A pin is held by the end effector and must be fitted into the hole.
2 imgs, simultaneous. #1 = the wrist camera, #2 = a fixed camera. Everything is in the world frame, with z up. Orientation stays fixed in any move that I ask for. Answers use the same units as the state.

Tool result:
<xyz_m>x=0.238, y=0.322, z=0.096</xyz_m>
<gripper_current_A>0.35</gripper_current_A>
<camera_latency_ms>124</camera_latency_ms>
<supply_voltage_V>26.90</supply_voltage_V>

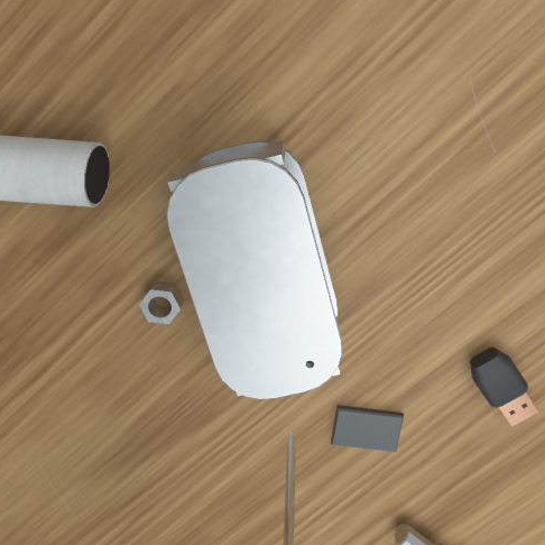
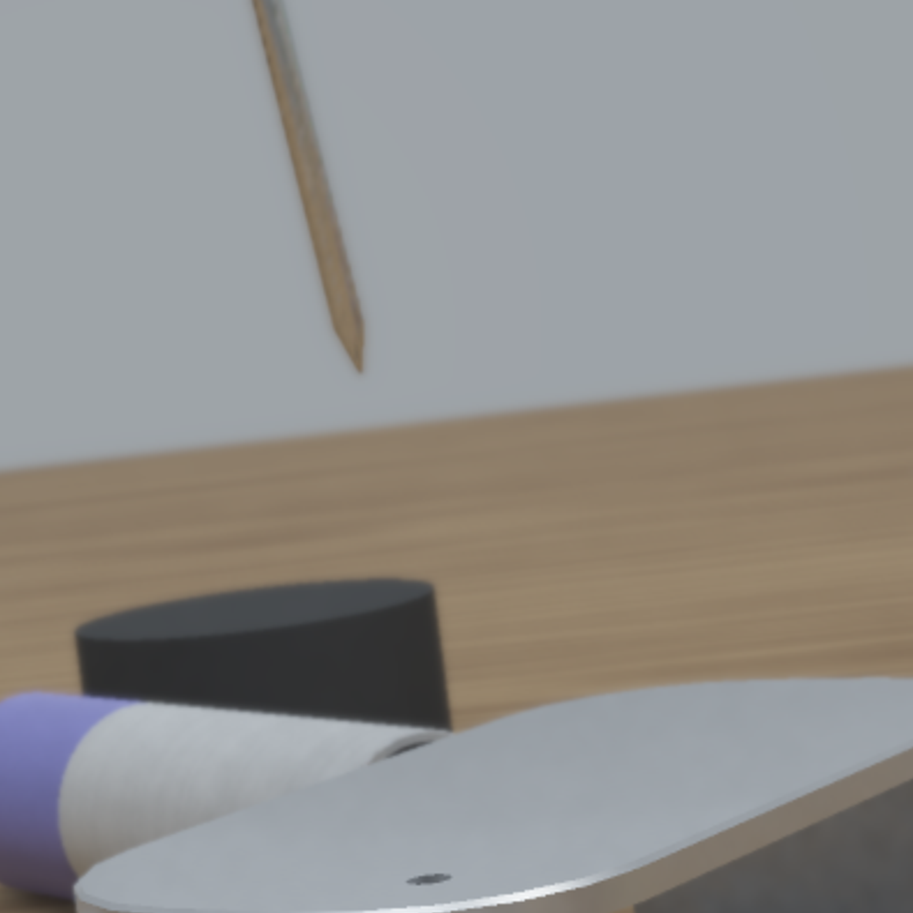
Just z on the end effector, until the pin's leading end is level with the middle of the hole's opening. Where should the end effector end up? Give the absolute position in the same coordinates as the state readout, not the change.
x=0.238, y=0.322, z=0.064
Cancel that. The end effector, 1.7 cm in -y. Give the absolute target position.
x=0.238, y=0.305, z=0.096
